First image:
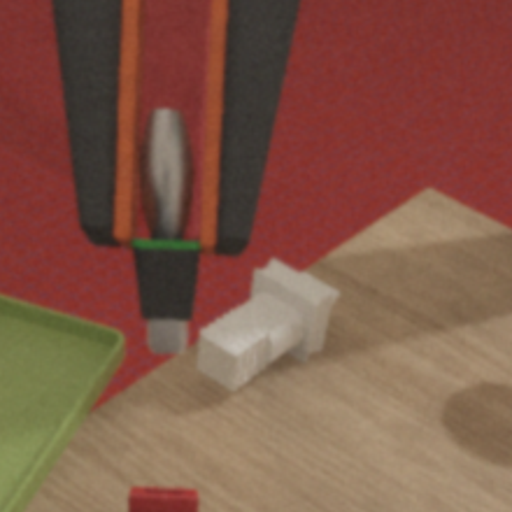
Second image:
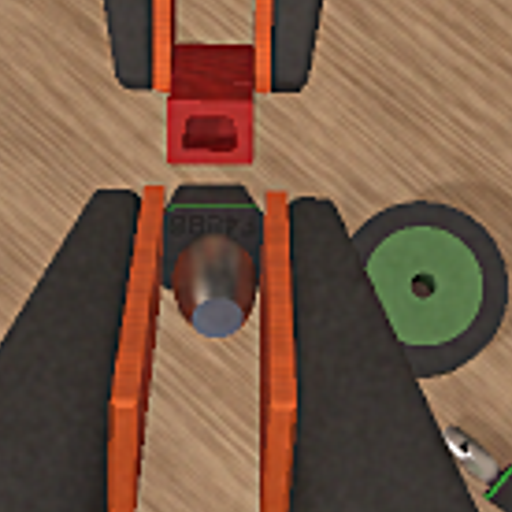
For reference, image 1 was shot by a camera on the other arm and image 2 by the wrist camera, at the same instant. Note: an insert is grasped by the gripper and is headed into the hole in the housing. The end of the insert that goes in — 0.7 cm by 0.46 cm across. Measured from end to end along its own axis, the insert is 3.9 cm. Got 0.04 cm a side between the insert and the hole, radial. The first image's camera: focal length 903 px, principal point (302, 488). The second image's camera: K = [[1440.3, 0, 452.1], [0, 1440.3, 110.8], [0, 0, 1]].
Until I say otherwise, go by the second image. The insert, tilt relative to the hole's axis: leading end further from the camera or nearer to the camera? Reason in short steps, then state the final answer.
If it were straight, the insert would be seen about 27° from end-on
It's seen about 18° from end-on
Its back end leans 27 - 18 = 9° nearer to the camera, so its leading end points further from the camera
Answer: further
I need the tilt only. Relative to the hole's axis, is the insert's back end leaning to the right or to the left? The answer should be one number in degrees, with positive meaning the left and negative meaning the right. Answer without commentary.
-2
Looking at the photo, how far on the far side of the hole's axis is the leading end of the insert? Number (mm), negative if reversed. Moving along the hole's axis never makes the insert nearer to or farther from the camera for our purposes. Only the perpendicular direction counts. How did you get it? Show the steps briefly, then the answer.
The second image: leading end at (209, 198), hole at (210, 134)
The first image: leading end at (167, 352), hole at (164, 491)
Let g be the gap along the axis, d the offset away from the second image's camera, and s the offset to the right in the second image
s ≈ 0.4 mm
In the second image it looks 8.1 mm out along the axis: 0.41 g + 0.91 d = 8.1
In the first image it looks 24.4 mm out along the axis: 0.99 g + 0.15 d + 0.01 s = 24.4
Solving: g = 25.0 mm, d = -2.4 mm
Answer: -2.4
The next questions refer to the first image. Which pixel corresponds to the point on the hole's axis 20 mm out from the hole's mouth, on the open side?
(169, 380)
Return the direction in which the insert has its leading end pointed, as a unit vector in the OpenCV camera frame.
[-0.04, 0.96, 0.29]
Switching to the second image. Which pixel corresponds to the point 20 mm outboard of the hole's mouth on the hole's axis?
(206, 196)
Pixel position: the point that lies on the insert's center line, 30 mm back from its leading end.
(215, 284)
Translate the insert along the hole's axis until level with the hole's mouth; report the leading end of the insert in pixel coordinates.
(214, 119)
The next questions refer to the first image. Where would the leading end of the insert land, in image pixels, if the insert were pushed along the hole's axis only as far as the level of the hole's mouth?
(161, 492)
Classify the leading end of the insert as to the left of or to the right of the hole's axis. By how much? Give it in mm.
left, 0.5 mm
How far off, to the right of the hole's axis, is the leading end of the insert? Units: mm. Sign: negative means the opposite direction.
-0.5
